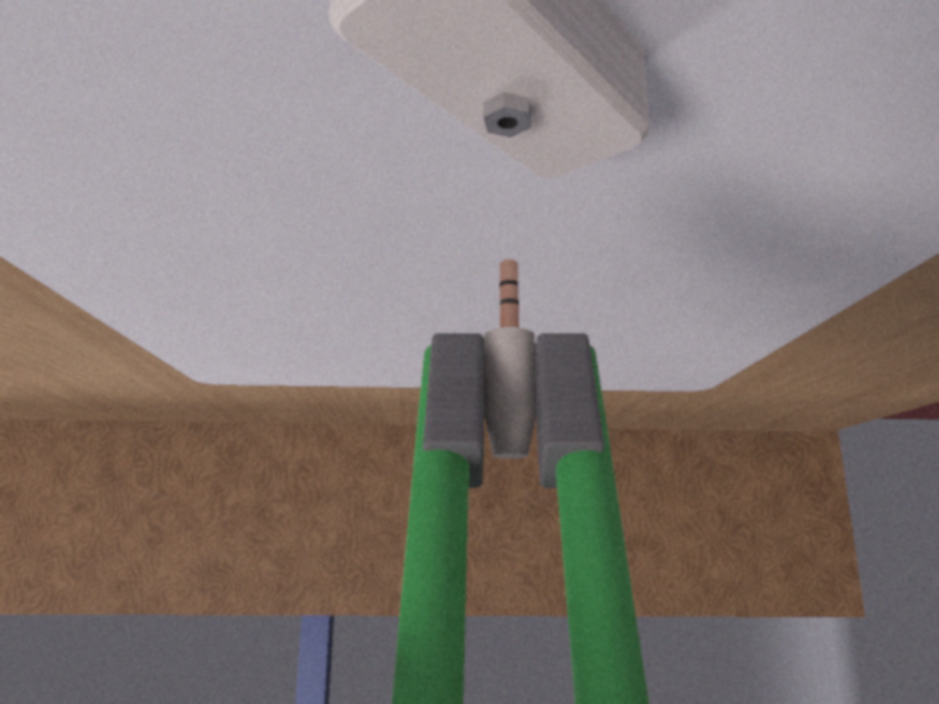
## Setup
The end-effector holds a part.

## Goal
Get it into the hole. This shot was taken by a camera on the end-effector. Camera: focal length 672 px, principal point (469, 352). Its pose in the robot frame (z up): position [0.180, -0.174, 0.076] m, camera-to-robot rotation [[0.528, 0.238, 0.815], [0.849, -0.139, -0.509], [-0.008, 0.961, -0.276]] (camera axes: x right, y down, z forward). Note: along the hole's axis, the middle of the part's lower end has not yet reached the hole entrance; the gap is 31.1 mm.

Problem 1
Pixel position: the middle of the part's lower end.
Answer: (508, 261)
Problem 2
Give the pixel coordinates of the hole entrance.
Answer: (507, 122)
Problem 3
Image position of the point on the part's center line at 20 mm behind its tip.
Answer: (509, 368)
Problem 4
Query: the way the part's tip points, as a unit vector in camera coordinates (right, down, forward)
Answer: [0.01, -0.96, 0.28]
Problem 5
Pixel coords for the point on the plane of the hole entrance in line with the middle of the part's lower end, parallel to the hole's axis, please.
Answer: (507, 113)
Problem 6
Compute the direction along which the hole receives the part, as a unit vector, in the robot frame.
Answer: [0.00, 0.00, -1.00]
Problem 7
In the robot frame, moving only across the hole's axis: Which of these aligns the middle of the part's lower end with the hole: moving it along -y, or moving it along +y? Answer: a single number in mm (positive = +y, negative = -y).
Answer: -1
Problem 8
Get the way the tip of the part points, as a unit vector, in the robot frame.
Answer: [0.00, 0.00, -1.00]
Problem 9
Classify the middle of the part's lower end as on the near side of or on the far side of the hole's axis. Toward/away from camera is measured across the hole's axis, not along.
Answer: near side
